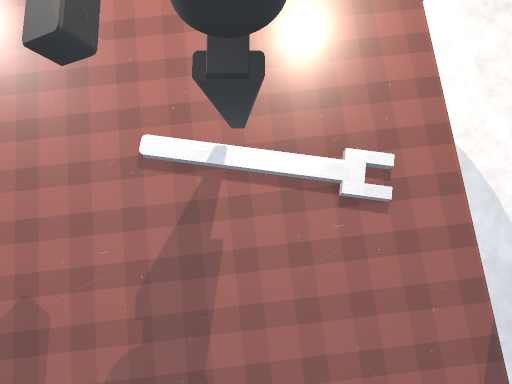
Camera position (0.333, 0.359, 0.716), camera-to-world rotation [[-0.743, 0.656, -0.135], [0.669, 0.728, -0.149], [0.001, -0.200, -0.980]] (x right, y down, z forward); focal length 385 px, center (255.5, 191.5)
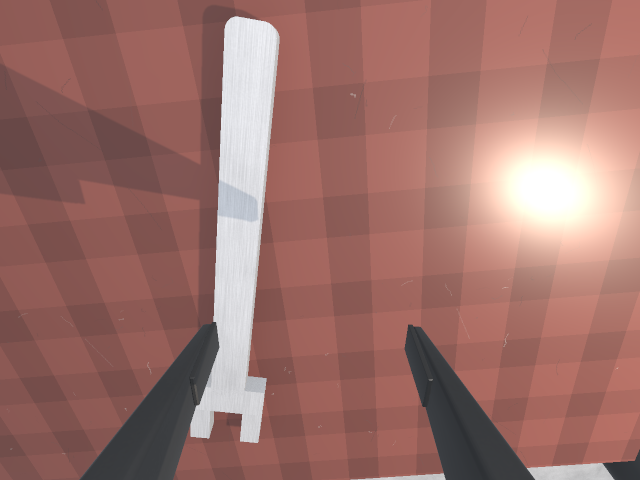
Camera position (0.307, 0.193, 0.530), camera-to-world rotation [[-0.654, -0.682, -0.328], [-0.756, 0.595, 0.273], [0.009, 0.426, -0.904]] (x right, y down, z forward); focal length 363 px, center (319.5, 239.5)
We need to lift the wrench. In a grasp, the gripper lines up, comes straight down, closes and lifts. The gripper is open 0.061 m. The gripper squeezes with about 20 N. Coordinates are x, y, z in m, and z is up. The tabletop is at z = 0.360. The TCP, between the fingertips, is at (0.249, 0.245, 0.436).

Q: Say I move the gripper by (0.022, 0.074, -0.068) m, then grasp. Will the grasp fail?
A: Yes.

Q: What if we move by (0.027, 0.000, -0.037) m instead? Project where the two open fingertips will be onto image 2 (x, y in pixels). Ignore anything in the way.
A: (190, 230) and (346, 233)

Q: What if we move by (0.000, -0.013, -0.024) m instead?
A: (258, 273) and (421, 275)

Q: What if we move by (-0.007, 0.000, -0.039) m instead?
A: (251, 283) and (394, 285)

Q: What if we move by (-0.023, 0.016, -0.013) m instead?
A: (242, 367) and (399, 369)

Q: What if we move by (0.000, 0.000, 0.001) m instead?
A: (217, 337) and (407, 339)

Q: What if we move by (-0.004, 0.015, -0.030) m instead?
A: (217, 312) and (365, 314)

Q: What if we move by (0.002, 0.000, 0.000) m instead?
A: (212, 329) and (401, 332)
